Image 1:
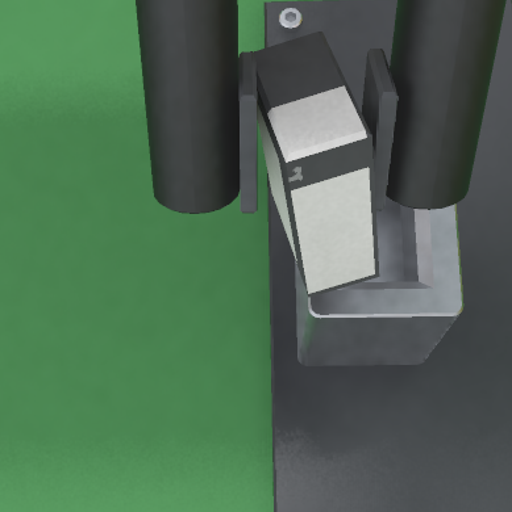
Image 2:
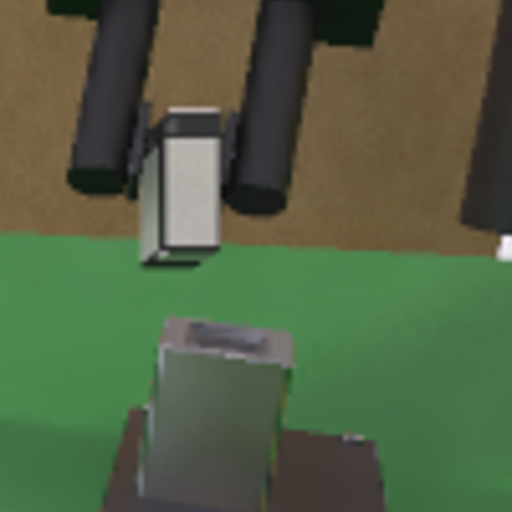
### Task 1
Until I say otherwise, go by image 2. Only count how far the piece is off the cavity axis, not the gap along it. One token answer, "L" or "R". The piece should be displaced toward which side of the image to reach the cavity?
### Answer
R
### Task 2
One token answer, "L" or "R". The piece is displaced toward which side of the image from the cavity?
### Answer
L
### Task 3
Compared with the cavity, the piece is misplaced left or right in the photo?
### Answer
Left
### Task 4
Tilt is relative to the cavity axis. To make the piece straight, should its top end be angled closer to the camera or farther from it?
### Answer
It should be angled closer to the camera.
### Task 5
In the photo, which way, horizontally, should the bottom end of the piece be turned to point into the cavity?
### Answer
Left
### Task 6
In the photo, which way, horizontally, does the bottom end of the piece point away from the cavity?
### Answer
Right
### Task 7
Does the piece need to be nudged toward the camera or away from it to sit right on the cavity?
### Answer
Away from it
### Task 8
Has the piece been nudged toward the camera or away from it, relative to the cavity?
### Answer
Toward it
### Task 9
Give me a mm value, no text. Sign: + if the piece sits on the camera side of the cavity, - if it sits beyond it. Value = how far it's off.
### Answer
10.5
